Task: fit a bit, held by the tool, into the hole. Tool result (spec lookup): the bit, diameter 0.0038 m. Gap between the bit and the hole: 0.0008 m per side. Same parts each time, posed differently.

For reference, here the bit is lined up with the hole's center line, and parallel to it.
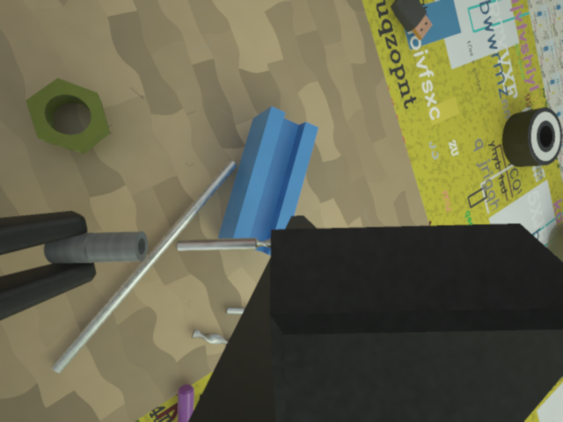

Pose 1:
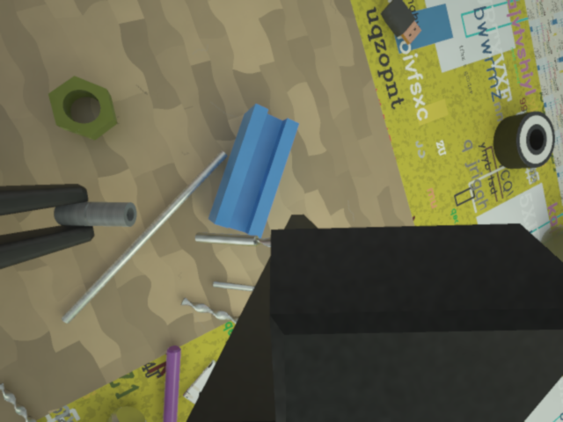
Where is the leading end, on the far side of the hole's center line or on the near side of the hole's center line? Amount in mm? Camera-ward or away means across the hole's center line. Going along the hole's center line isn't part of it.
near side, 3.9 mm
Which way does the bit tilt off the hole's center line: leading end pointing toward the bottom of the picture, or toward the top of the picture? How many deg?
up, 1.0 degrees

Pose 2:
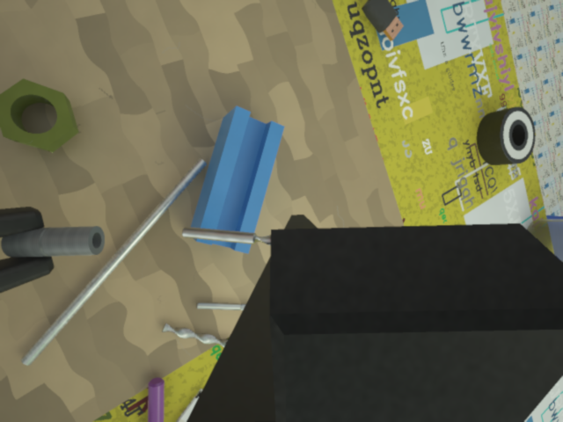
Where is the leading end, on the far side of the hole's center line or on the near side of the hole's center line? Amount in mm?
far side, 3.1 mm
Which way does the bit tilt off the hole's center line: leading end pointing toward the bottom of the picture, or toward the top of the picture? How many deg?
up, 6.5 degrees

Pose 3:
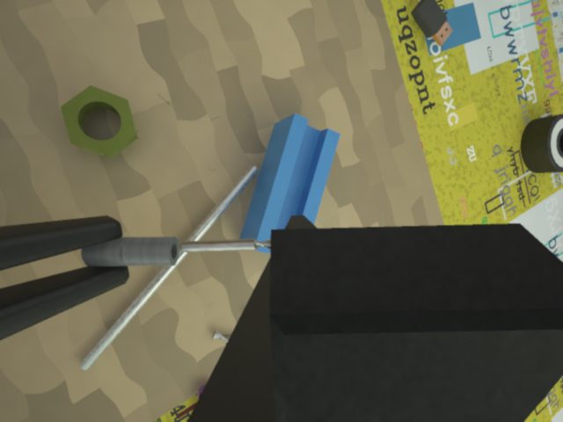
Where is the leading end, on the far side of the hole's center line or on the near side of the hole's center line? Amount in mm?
far side, 1.8 mm
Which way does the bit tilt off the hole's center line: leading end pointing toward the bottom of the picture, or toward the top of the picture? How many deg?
down, 1.4 degrees

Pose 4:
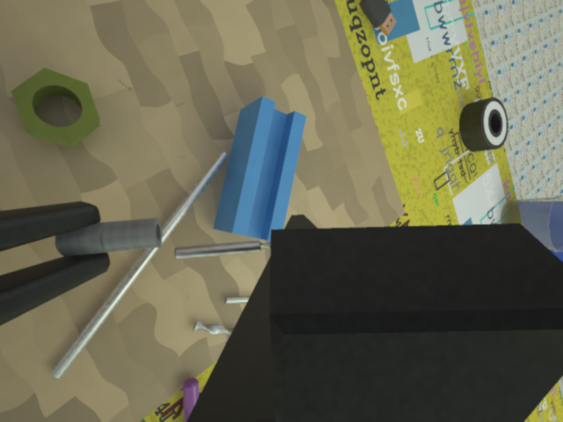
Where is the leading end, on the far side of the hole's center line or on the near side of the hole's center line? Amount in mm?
near side, 8.4 mm
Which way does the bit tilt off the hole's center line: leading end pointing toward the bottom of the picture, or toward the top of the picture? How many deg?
up, 1.2 degrees

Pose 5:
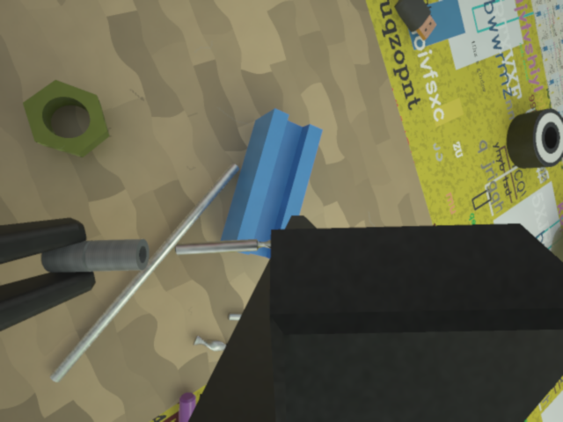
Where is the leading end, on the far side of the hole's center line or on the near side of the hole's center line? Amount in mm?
far side, 0.3 mm
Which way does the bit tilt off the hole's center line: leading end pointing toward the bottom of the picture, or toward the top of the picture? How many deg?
down, 1.7 degrees

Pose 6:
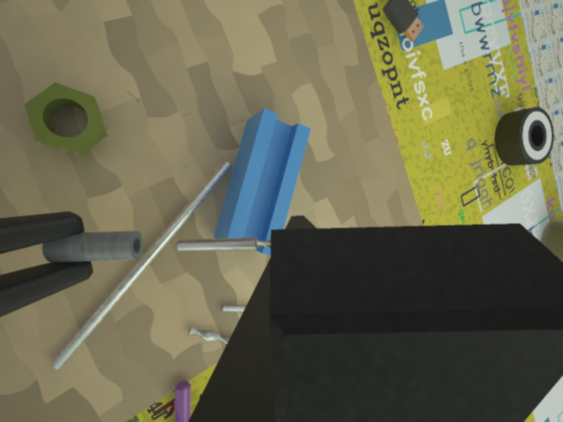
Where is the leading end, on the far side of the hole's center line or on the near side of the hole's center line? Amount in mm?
near side, 3.5 mm
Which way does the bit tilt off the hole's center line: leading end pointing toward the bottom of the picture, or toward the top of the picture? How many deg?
up, 0.3 degrees

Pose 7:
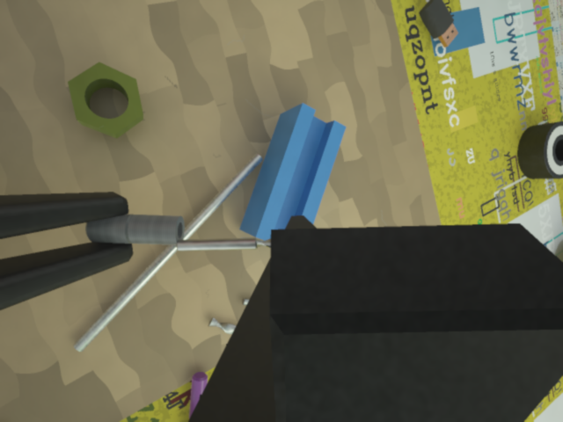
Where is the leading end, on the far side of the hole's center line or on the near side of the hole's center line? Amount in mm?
near side, 2.1 mm
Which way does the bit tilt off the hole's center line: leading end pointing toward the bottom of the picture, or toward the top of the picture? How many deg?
down, 3.4 degrees
